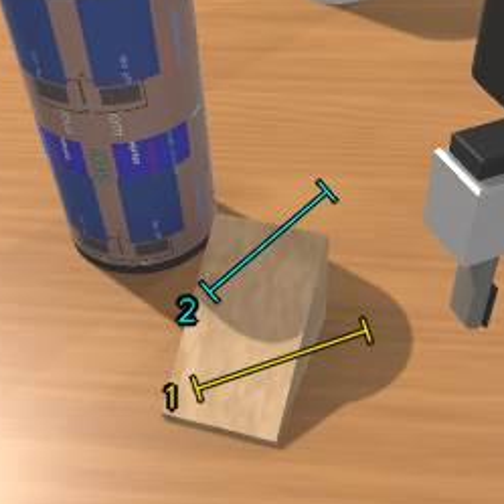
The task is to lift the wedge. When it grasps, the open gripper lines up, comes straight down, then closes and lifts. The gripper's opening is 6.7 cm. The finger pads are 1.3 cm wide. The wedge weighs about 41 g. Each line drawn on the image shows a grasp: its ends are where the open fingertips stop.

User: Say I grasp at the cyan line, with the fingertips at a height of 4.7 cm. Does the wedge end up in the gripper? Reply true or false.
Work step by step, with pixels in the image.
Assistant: Open fingertips: (209, 292) and (326, 191)
Way in: clear.
Between the pads: nothing. They close 0.4 cm short of it.
Answer: false
